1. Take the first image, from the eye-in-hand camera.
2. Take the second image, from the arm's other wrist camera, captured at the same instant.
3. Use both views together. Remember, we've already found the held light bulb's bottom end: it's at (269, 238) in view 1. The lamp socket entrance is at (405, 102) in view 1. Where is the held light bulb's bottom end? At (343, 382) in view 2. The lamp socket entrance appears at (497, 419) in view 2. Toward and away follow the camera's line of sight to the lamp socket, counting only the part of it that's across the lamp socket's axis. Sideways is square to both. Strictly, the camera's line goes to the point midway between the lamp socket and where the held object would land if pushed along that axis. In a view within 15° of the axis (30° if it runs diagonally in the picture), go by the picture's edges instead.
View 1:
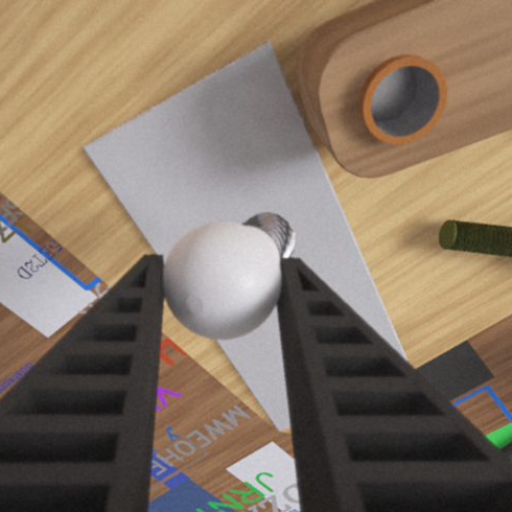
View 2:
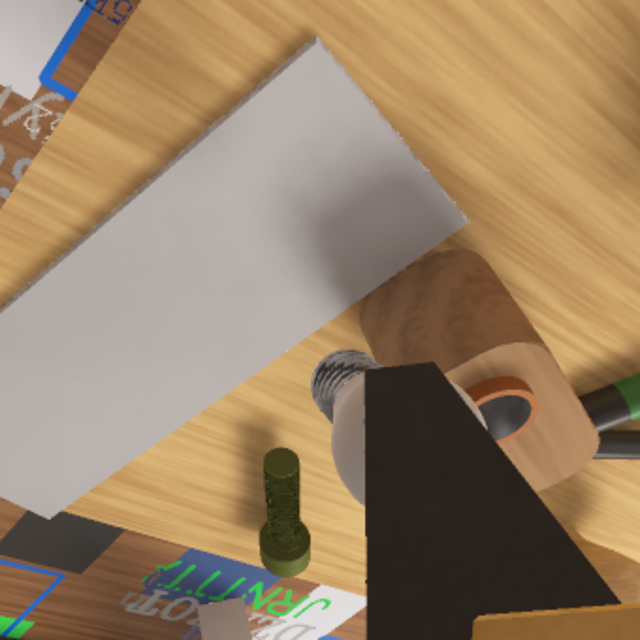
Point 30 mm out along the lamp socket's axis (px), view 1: (464, 141)
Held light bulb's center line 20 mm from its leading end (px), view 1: (239, 265)
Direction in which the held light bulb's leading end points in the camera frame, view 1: [0.40, -0.37, 0.84]
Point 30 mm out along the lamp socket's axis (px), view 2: (568, 542)
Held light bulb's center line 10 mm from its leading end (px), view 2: (363, 400)
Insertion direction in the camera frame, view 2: [-0.15, -0.63, 0.76]
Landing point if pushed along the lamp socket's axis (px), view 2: (339, 370)
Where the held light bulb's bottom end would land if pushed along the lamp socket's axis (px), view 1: (268, 232)

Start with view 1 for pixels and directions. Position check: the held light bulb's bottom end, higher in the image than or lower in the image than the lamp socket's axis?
Lower

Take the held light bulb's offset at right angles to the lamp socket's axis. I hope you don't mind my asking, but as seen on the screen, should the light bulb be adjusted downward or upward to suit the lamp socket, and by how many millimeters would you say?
Upward, 31.5 mm

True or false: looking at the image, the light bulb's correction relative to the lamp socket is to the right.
True

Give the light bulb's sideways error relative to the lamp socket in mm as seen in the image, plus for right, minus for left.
-29.3 mm

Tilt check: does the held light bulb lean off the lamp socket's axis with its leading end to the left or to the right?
Right

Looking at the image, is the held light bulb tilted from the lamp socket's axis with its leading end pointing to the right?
Yes

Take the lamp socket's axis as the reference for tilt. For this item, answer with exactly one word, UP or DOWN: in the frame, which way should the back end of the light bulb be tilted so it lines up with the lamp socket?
DOWN

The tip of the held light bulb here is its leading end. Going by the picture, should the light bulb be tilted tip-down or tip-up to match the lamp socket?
tip-up

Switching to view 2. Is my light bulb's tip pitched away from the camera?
Yes.

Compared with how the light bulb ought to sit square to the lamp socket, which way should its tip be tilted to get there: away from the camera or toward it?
Toward it

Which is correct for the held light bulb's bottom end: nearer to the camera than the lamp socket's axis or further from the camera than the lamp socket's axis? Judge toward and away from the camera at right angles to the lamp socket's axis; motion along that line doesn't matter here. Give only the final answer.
Nearer

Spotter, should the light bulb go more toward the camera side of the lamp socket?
No
